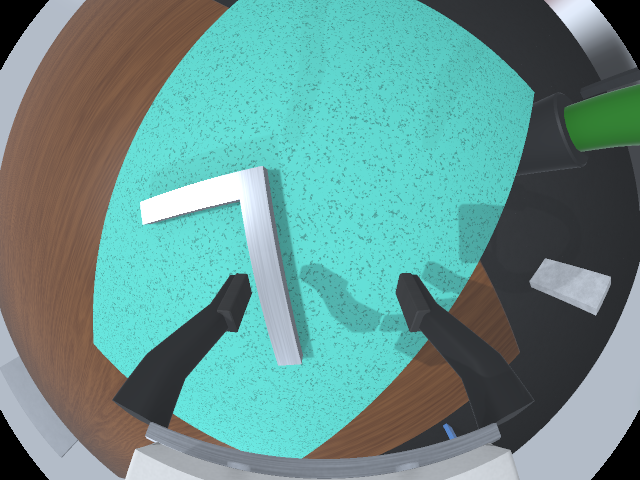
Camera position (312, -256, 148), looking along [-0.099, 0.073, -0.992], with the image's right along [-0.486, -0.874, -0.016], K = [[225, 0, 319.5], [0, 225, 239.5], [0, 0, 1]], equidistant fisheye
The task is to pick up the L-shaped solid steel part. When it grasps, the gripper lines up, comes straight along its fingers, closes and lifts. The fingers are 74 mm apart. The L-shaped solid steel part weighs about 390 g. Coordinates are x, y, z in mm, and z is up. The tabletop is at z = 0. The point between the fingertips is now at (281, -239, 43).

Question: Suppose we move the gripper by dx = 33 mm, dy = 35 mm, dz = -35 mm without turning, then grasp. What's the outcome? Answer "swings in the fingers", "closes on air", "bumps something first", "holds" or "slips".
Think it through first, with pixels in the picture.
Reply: Open fingertips: (203, 248) and (308, 248)
Their height above the table: 8 mm
Way in: clear.
The fingers overlap it by 6 mm from their tips.
Width at the pads: 19 mm
Once gripped, the pads press on it about 5° from head-on.
Weight: about 390 g
Center of mass: (234, 244)
The pads can hold that.
Answer: holds

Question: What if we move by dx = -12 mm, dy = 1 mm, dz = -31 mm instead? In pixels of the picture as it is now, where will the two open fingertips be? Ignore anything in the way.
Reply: (274, 285) and (388, 284)

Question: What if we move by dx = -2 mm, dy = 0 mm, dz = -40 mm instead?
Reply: (269, 267) and (379, 267)
